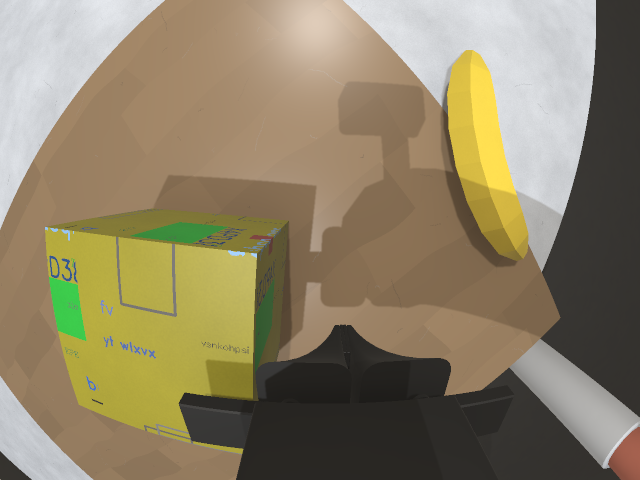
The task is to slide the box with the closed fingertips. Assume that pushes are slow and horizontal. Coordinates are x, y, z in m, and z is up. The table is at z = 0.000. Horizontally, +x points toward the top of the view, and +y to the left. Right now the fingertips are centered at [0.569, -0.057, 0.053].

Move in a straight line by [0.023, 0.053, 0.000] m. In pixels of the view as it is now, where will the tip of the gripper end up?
[214, 285]

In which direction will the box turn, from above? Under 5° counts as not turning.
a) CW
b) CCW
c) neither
b

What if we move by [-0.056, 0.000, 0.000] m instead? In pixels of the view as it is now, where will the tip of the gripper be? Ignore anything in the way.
[338, 431]

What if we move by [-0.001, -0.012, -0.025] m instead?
[362, 316]

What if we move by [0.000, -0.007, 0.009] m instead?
[361, 348]

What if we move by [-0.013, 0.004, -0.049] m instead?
[329, 320]

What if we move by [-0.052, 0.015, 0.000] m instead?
[308, 425]

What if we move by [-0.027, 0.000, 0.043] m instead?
[347, 459]
